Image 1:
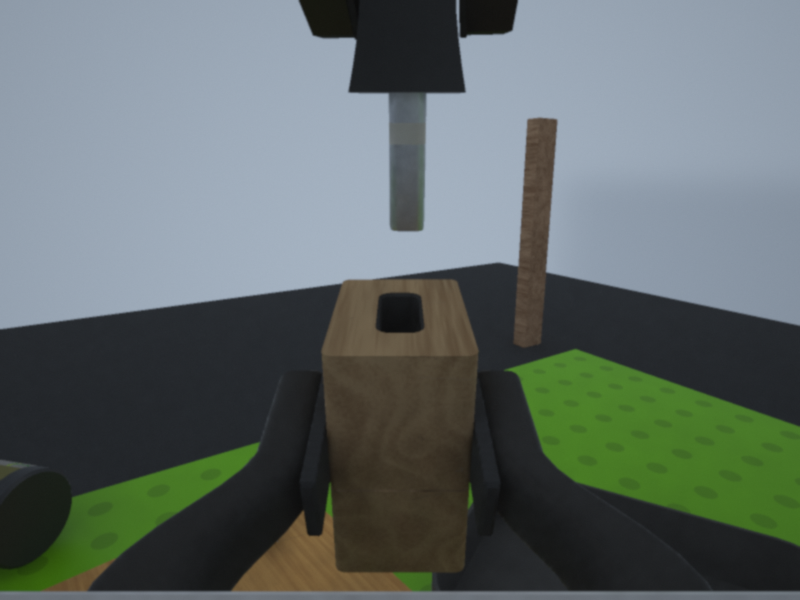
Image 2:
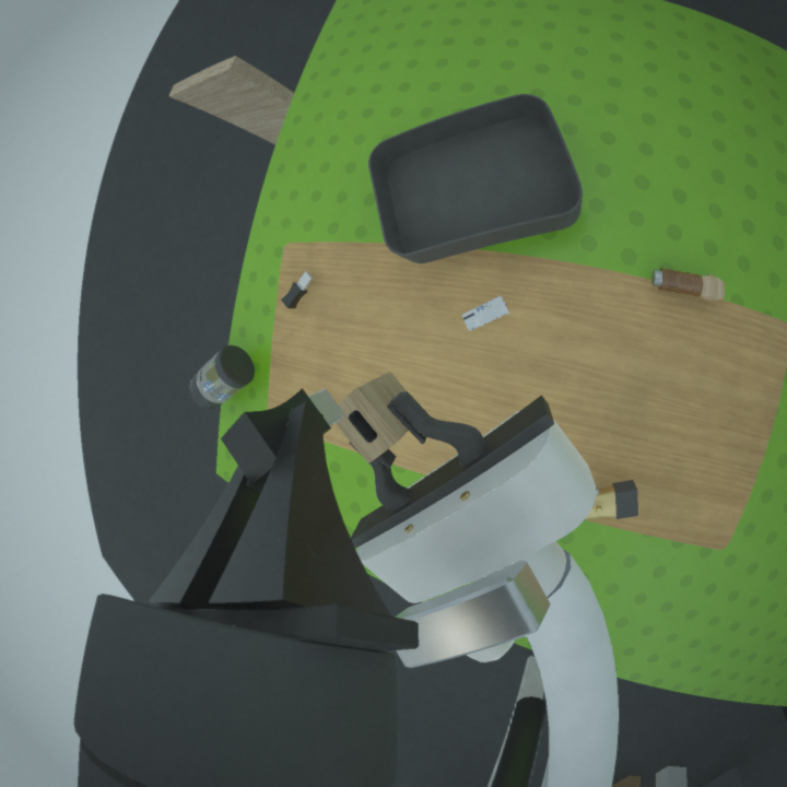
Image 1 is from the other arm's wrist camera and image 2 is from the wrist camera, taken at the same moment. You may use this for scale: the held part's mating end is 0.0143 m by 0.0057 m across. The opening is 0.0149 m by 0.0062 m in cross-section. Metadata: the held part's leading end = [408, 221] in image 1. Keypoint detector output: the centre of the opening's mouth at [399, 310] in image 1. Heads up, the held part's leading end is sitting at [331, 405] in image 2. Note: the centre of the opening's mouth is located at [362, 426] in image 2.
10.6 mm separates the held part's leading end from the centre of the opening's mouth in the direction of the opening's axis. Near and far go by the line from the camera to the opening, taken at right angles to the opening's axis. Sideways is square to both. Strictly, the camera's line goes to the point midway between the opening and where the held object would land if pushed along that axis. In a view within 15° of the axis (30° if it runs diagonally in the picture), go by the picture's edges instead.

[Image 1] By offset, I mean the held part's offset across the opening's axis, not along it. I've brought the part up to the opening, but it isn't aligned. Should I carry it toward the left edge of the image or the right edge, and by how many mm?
The left edge, 1.3 mm
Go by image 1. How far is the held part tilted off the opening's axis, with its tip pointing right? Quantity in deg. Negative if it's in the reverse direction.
0
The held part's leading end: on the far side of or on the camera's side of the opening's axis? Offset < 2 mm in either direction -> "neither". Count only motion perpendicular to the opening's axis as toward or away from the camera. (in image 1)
Far side
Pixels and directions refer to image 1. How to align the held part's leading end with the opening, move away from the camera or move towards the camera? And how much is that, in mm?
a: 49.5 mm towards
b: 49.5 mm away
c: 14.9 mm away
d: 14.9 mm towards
d
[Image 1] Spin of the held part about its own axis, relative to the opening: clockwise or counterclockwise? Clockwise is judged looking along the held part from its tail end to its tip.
Clockwise
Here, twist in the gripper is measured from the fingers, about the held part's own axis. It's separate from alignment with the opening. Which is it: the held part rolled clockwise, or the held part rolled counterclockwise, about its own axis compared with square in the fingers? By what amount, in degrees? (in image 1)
9° counterclockwise
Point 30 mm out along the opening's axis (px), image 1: [399, 104]
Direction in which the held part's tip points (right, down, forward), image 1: [0.00, 0.93, 0.37]
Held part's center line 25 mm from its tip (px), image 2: [296, 423]
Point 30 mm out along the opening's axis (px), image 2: [327, 452]
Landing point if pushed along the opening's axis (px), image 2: [343, 398]
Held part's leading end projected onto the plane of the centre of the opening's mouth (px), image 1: [407, 278]
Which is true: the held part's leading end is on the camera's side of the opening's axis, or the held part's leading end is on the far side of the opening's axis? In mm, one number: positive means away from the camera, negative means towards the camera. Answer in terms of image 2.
0.7
